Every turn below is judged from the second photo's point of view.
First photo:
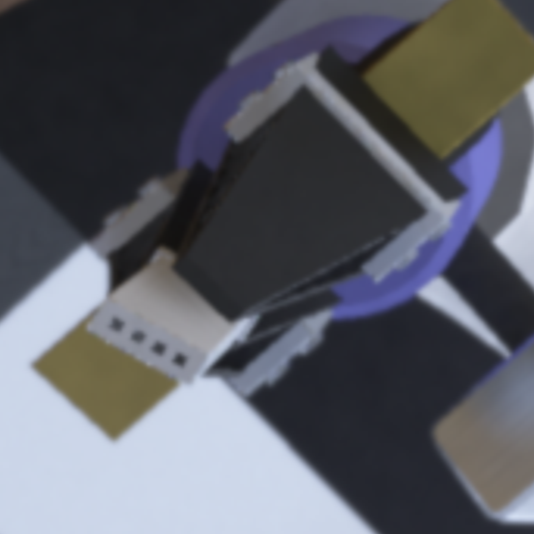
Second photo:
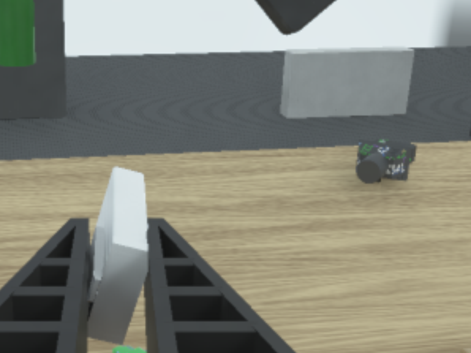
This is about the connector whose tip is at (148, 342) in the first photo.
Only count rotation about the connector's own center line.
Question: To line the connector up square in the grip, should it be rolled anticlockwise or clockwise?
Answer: anticlockwise
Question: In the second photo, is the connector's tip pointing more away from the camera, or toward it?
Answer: away
